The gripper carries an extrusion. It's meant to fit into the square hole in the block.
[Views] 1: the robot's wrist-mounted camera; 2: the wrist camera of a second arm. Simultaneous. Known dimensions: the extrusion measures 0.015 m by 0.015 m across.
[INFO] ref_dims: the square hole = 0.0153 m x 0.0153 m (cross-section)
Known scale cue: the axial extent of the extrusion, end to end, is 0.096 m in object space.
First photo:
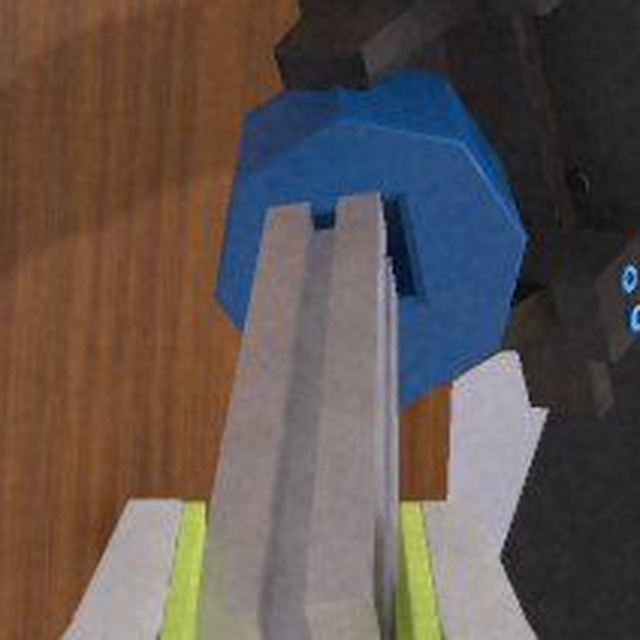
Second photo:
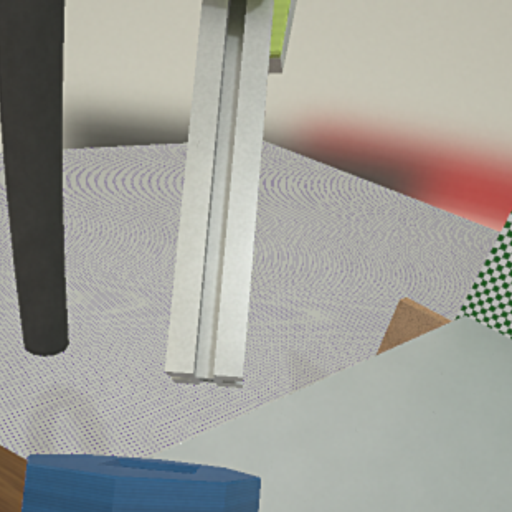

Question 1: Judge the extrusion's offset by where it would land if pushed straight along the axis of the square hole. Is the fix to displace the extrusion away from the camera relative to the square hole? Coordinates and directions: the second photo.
No
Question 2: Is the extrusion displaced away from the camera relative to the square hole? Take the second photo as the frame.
Yes
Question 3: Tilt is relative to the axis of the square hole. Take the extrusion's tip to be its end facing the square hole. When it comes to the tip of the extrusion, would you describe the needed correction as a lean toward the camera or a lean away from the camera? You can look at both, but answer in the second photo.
Away
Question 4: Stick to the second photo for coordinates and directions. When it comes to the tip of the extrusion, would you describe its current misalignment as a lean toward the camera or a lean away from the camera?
Toward
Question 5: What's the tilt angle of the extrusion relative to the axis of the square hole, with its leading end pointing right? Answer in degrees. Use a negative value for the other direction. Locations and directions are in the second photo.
0
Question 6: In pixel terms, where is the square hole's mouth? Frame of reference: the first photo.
(356,261)
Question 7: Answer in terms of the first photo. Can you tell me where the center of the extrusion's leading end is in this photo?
(332,251)
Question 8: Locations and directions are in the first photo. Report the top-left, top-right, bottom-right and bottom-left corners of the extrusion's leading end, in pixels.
(267,207), (379,191), (396,294), (287,310)
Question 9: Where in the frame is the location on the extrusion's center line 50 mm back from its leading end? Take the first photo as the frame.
(318,424)
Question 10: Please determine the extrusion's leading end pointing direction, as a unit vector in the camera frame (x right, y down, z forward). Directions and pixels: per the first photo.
[-0.02, -0.36, 0.93]
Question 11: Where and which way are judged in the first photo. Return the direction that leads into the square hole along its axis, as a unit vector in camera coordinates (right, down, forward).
[-0.06, -0.35, 0.93]
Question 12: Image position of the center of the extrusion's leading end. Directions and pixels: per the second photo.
(206,380)
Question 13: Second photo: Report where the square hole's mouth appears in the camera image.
(152,465)
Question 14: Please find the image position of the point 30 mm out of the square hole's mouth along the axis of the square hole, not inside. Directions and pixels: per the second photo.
(166,319)
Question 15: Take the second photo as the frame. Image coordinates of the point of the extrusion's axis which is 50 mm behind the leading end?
(226,154)
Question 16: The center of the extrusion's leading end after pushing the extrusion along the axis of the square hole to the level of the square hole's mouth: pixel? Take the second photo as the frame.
(198,469)
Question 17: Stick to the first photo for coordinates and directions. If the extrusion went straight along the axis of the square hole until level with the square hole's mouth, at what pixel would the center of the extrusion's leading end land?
(331,206)
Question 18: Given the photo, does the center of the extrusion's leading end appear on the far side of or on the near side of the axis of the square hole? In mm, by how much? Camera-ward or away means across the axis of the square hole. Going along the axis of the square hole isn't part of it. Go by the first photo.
Near side, 8.7 mm
